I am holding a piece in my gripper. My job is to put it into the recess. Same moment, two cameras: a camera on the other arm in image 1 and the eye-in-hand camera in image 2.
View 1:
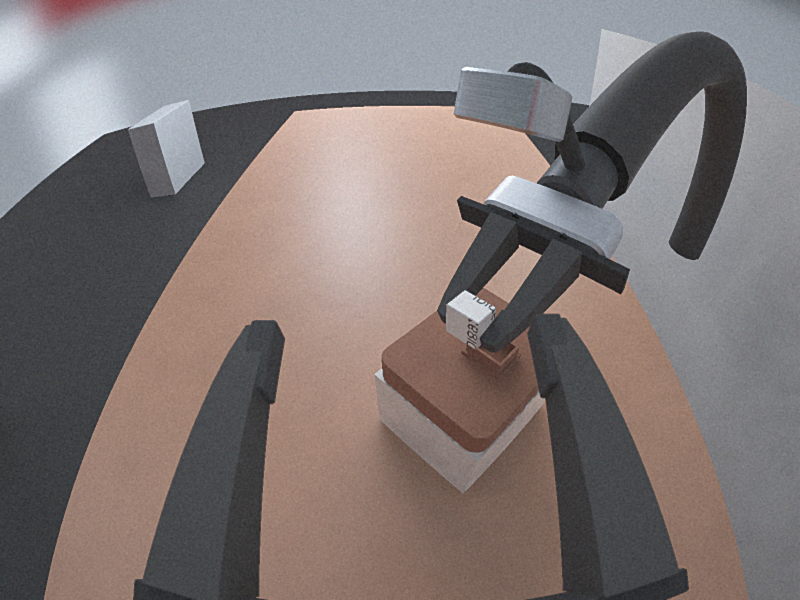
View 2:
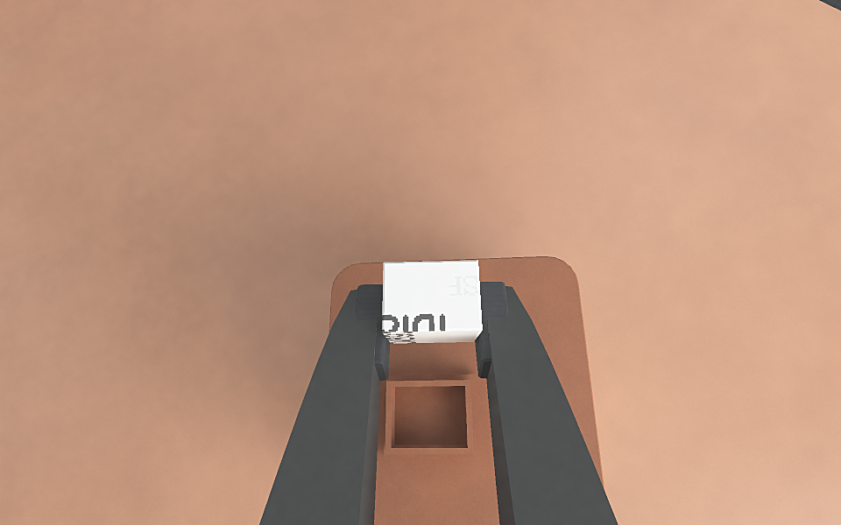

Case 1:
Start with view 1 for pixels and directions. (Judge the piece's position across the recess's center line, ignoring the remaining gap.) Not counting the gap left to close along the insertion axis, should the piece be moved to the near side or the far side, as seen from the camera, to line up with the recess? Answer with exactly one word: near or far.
far
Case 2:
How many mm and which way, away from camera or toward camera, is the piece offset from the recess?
23 mm toward the camera.
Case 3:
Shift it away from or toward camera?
Away
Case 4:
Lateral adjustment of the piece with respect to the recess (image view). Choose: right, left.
Right
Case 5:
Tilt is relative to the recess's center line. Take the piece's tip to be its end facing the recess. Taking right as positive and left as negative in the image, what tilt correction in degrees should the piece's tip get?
-4°
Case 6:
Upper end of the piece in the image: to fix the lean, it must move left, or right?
right
